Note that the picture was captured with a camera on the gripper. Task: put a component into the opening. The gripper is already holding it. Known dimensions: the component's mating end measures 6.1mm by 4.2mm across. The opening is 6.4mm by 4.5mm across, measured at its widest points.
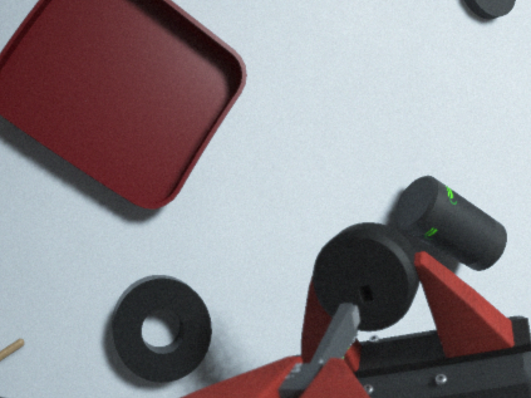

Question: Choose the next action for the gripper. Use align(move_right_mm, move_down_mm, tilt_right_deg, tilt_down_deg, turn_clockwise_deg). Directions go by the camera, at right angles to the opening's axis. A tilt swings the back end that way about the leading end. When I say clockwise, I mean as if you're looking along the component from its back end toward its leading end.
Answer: align(-1.5, 1.7, -2, 0, -7)
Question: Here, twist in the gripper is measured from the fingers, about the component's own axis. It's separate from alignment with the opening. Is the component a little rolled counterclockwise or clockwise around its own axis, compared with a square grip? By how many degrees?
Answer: Counterclockwise, 4°
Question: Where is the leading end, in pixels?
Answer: (352, 313)
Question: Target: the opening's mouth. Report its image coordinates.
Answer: (365, 294)
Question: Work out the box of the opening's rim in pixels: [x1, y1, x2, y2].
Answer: [358, 285, 373, 302]
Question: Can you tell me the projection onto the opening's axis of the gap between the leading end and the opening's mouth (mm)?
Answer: 24 mm
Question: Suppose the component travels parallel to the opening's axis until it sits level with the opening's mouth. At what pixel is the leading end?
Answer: (369, 290)
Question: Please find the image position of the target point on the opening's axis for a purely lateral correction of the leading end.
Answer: (349, 318)
